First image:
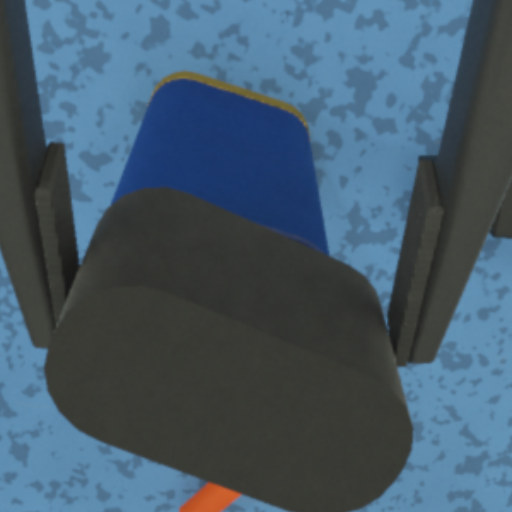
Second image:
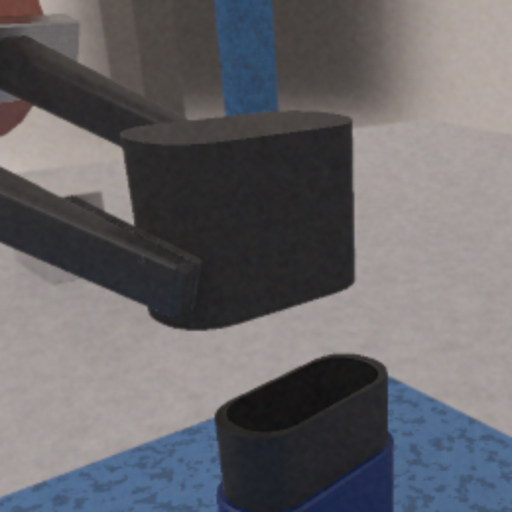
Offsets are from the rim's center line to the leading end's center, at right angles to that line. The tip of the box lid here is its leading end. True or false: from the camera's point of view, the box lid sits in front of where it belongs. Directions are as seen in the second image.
False

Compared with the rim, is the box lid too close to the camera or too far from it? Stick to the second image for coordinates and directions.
Too far

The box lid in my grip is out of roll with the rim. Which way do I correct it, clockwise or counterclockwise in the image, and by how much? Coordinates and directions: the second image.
Counterclockwise, by 7.4°.

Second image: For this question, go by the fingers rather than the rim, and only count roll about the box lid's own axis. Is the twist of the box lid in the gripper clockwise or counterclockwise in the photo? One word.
clockwise

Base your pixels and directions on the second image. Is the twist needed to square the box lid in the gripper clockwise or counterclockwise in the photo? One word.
counterclockwise

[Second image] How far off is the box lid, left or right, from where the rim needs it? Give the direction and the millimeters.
8.4 mm left

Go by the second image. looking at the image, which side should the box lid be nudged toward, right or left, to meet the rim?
right

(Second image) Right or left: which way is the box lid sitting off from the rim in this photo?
left
